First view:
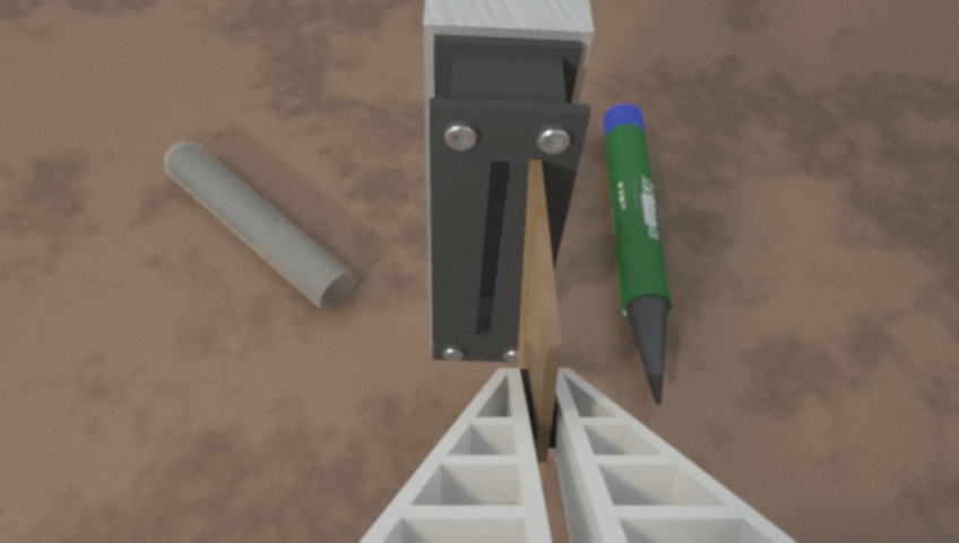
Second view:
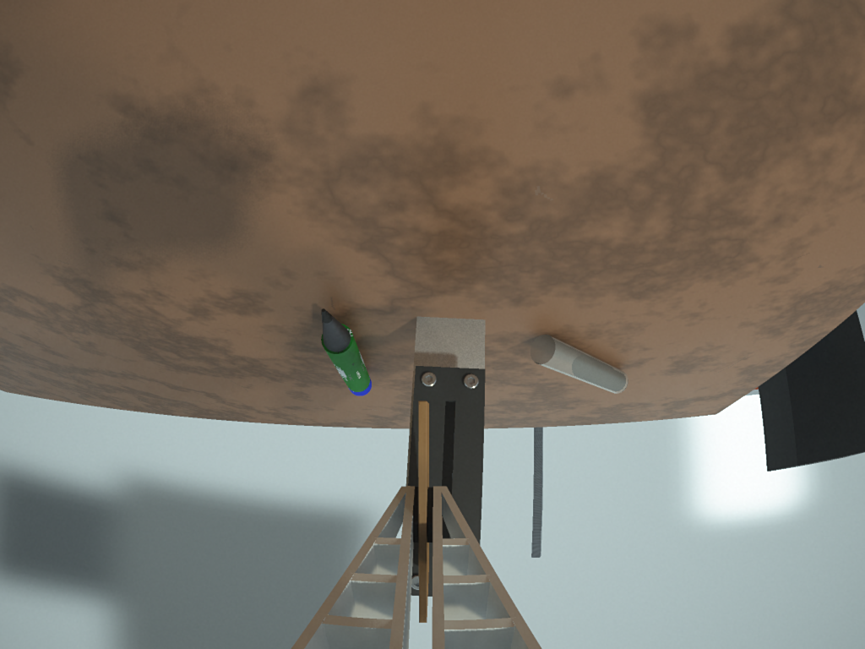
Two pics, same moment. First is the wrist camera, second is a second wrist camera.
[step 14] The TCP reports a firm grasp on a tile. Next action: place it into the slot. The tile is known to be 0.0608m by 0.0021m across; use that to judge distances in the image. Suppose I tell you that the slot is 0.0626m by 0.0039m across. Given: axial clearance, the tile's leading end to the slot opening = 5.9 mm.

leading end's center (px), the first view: x=527, y=280
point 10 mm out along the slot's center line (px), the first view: x=490, y=302
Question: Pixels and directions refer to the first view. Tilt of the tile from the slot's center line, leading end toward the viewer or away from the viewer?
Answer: away
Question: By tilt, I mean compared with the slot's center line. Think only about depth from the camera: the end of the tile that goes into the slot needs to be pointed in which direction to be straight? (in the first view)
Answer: Toward the camera
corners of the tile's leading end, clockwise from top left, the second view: x=423, y=405, x=428, y=405, x=429, y=567, x=423, y=567
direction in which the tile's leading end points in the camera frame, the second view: [0.00, 0.20, 0.98]
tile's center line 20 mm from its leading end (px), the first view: x=532, y=353
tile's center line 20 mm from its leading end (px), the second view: x=424, y=500
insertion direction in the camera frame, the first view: [0.01, -0.81, 0.58]
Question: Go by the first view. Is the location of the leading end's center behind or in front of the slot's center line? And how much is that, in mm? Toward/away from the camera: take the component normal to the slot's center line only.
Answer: in front, 2 mm
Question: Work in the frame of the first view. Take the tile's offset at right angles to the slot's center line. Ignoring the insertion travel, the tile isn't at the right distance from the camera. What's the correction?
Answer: Move it farther from the camera.
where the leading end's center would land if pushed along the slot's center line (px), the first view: x=526, y=257
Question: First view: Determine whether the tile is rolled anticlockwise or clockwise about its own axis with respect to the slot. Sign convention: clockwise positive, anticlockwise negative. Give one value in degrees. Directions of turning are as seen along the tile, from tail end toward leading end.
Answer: -2.8
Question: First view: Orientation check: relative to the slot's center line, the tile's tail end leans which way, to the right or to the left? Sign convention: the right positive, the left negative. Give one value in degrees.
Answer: 0.8
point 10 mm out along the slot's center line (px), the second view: x=448, y=482
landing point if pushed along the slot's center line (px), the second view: x=426, y=488
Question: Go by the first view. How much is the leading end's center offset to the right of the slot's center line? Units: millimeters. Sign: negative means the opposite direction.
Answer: 8
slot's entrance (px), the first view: x=490, y=263
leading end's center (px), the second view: x=425, y=488
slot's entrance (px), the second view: x=447, y=482
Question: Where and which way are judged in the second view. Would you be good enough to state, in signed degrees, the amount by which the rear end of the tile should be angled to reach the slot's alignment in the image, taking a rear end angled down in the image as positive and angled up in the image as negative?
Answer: -11.0°
